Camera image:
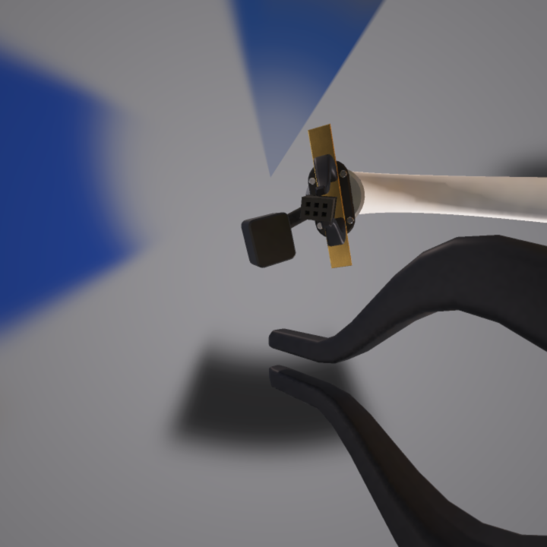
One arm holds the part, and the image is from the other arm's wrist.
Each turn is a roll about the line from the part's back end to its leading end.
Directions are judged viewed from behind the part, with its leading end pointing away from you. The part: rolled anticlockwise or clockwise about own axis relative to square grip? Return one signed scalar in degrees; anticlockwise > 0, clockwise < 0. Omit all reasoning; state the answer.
16
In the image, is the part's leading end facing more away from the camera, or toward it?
toward
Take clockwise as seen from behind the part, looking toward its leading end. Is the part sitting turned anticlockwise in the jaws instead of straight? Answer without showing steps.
yes
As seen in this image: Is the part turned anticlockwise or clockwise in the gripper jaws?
clockwise
